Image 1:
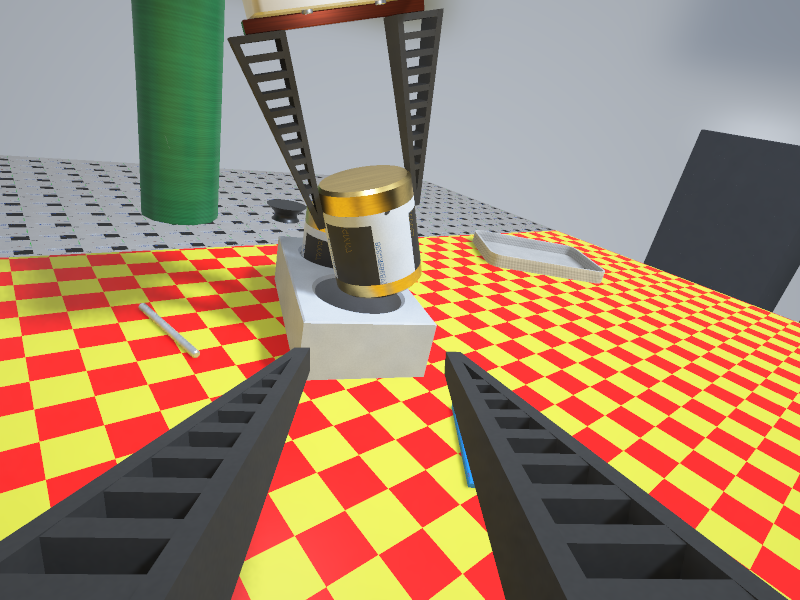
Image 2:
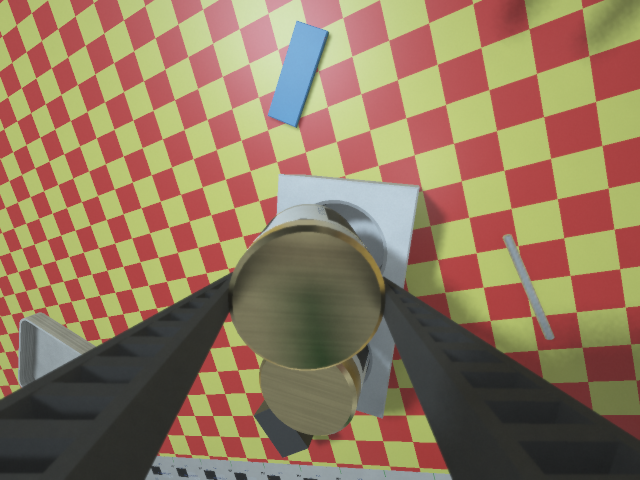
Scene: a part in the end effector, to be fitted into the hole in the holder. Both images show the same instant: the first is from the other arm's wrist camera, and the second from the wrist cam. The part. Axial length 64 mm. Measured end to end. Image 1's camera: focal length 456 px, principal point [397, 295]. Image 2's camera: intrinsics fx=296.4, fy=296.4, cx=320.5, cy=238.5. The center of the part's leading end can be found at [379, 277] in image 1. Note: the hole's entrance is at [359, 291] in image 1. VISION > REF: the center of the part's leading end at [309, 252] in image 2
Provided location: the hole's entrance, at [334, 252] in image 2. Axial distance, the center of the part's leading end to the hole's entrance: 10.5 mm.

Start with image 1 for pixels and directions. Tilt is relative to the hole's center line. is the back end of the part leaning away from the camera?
no
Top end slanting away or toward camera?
toward
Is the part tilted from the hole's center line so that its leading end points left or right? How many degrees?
18.0° right
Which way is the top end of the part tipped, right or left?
It's tipped left.
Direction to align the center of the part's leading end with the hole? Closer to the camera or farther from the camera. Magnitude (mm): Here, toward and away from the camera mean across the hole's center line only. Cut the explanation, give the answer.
3.4 mm closer
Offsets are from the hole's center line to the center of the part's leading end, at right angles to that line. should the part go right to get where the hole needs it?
no
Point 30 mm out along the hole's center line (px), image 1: [367, 247]
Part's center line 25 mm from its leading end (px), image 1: [373, 241]
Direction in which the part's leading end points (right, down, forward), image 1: [0.12, 0.86, 0.50]
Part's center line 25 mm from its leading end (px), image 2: [308, 267]
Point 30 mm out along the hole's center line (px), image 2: [317, 267]
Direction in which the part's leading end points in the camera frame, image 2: [-0.03, -0.23, 0.97]
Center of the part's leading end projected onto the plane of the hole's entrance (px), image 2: [315, 248]
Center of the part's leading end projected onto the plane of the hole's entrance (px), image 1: [376, 293]
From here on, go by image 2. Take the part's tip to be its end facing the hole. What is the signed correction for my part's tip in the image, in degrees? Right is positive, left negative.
19.3°
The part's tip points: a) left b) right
a
